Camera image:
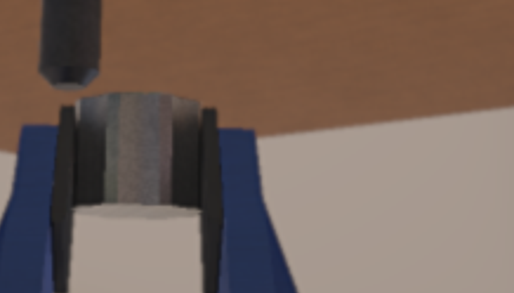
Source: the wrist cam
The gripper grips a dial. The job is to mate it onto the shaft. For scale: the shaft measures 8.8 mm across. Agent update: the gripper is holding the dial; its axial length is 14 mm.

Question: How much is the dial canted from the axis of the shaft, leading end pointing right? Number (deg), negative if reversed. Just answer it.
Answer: 0
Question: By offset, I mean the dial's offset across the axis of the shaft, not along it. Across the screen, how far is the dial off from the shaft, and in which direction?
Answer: 9.6 mm to the right
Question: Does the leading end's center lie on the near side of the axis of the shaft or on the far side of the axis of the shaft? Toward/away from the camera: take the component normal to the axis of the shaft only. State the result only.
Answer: near side
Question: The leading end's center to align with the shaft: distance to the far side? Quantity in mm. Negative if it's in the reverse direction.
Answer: +6.3
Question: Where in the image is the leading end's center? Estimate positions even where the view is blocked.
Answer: [138, 104]
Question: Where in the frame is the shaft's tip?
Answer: [68, 87]
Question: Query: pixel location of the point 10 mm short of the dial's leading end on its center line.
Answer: [137, 182]
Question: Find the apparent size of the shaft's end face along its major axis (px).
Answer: 34 px
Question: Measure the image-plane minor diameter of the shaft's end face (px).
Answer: 7 px
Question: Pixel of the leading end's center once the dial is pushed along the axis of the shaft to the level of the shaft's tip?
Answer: [138, 79]
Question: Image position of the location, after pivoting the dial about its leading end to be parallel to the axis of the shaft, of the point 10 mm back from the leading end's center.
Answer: [137, 182]
